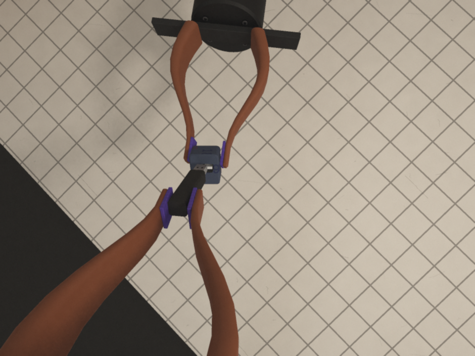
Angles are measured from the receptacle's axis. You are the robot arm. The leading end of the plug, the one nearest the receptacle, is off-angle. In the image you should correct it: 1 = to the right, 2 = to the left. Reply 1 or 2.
2
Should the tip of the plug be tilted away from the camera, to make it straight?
No
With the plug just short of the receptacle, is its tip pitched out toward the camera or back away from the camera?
Back away from the camera
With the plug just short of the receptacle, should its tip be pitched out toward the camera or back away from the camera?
Out toward the camera
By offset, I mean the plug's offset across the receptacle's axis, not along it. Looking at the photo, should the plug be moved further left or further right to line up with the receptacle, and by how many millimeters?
Further right, 4.2 mm
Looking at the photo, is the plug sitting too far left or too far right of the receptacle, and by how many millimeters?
Too far left, 4.2 mm
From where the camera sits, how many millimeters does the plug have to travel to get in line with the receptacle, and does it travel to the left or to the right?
4.2 mm, to the right
